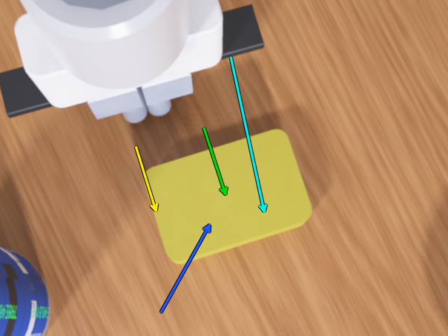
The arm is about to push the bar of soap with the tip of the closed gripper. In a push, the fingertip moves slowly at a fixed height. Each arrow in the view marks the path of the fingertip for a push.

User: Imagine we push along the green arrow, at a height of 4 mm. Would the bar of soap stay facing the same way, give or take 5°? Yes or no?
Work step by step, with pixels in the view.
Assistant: The push goes from (203, 128) to (225, 193).
In the view, it goes mostly down.
The center of mass is at (227, 197).
The push's line passes through the center of mass.
Pushing down, through the center of mass, slides it with almost no turn.
Answer: Yes
